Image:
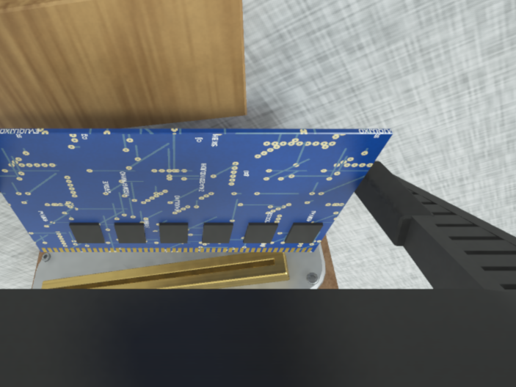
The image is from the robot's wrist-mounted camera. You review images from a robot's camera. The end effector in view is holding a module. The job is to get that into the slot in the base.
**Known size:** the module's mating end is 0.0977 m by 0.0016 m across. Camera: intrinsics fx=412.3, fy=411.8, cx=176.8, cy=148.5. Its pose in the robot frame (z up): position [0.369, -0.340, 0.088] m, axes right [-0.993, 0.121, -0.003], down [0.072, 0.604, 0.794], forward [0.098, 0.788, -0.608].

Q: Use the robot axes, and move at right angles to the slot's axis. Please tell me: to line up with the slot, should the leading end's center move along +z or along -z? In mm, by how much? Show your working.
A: Move right ≈ -17.7 mm, along [-0.97, -0.22, 0.00]
Move toward the bottom of the picture ≈ 1.3 mm, along [0.00, 0.00, 1.00]
z: -17.7 × 0.0 + 1.3 × 1.0 = 1.3 mm
=> 1.3 mm +z
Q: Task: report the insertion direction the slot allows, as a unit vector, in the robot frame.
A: [-0.22, 0.97, 0.00]
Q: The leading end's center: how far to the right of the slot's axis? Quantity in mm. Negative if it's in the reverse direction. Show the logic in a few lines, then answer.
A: Leading end at (177, 250), slot at (151, 277)
Gap along the axis ≈ 18.8 mm
Pushed straight in, it lands at (193, 268)
Its miss has a component of 42.0 px right
Scale that way ≈ 2.37 px/mm
Offset = 42.0 / 2.37 = 17.7 mm
=> +17.7
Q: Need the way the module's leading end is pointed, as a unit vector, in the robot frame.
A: [0.12, 0.99, -0.01]
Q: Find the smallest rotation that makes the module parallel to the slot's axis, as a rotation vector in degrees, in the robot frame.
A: [1, 0, 20]
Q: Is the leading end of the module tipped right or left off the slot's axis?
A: Left
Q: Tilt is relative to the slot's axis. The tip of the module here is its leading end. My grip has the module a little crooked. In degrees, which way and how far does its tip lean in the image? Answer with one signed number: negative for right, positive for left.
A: 20°
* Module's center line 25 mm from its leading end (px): (177, 218)
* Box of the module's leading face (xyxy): [48, 248, 306, 252]
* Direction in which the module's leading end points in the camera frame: [0.00, 0.60, 0.80]
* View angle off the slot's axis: 31°
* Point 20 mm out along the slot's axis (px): (130, 259)
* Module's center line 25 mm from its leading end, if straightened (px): (150, 219)
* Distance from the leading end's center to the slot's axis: 17.7 mm
